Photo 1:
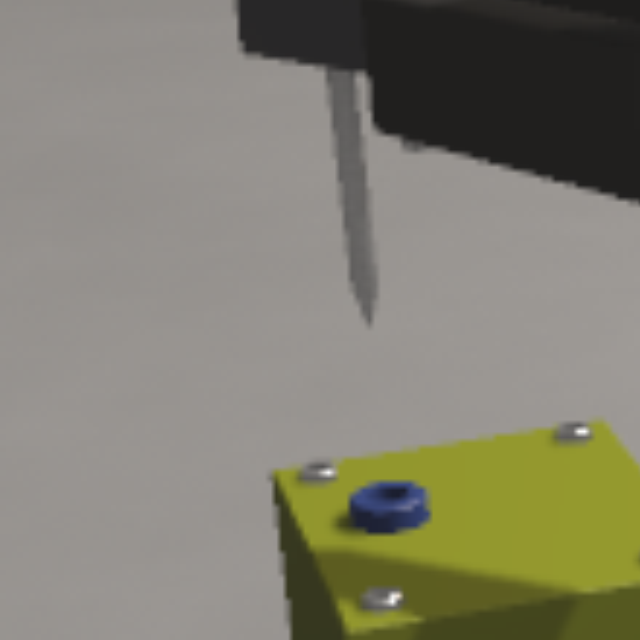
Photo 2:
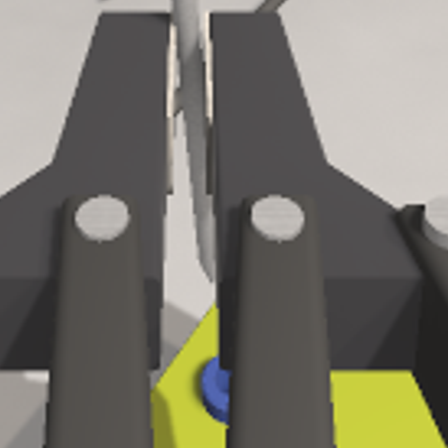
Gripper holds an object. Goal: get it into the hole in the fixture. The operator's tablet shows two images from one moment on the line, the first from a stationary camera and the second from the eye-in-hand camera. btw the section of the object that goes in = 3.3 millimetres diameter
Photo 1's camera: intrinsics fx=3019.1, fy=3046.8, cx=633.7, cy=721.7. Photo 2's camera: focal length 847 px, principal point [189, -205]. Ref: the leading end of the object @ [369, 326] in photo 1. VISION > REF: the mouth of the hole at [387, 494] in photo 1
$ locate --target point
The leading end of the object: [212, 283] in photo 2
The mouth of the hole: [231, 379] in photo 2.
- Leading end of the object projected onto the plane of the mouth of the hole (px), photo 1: [388, 506]
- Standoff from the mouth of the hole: 23.1 mm

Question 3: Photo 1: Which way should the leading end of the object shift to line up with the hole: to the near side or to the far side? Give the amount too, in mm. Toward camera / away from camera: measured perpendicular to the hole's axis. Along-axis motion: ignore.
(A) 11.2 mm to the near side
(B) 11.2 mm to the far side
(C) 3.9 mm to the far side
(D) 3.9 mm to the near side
C

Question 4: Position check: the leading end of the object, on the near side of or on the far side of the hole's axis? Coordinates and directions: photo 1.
Near side
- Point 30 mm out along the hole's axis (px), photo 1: [363, 260]
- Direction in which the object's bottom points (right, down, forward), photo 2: [0.08, 0.93, 0.35]
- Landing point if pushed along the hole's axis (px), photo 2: [215, 396]

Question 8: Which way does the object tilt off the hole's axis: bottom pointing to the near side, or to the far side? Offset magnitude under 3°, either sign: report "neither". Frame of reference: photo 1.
Far side

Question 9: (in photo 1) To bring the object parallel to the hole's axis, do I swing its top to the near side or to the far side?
Far side
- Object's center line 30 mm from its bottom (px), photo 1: [341, 81]
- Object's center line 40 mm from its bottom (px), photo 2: [190, 61]

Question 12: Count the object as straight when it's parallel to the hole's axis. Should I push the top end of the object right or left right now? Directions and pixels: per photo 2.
Right

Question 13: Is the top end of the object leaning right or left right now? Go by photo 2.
Left

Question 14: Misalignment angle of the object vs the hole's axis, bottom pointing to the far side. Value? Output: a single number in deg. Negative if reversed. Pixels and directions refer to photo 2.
3
